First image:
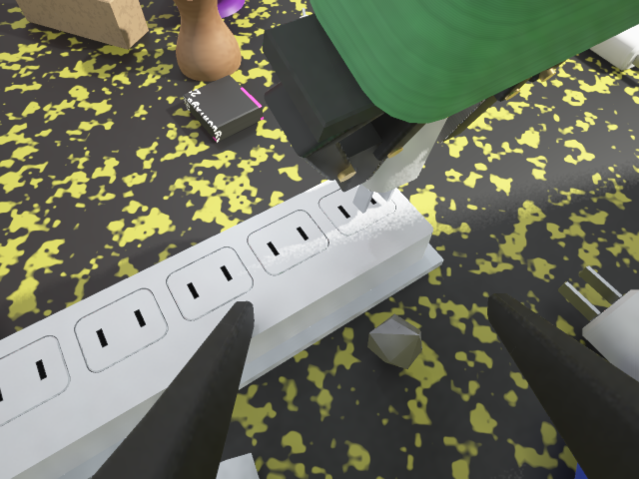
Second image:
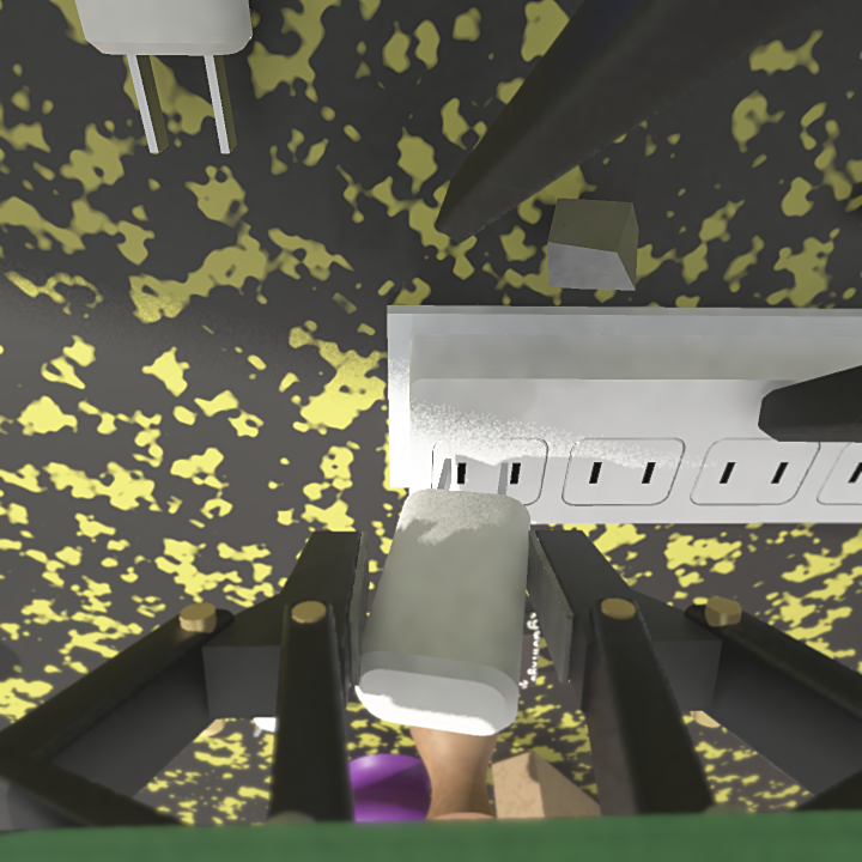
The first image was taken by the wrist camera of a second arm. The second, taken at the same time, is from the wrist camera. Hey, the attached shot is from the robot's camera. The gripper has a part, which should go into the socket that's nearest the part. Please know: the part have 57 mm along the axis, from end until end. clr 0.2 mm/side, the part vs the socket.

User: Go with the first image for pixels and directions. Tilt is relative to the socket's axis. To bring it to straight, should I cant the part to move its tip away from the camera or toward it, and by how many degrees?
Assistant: Tip away from the camera, 6.7°

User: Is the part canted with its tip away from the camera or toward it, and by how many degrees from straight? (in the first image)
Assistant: Tip toward the camera, 6.7°

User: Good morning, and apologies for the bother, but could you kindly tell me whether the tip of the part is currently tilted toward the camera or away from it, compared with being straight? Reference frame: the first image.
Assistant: Toward

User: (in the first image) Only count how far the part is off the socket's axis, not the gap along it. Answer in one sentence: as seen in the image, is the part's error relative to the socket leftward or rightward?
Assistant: Its error is rightward.

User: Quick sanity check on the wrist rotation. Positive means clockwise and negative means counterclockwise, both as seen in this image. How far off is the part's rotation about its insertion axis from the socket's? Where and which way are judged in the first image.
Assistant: -3.7°

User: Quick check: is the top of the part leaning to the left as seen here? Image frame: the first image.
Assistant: No.

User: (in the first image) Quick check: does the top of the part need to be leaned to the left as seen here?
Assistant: Yes.

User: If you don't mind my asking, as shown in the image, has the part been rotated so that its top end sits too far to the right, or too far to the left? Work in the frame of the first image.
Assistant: Its top end sits 10.1° too far to the right.

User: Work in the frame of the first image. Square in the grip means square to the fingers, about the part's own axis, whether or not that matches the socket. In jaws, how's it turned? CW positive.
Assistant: -3.5°

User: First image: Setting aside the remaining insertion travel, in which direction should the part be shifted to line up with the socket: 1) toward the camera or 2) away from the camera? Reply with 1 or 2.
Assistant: 2

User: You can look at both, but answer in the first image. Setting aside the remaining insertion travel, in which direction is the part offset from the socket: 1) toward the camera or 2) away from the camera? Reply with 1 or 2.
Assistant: 1
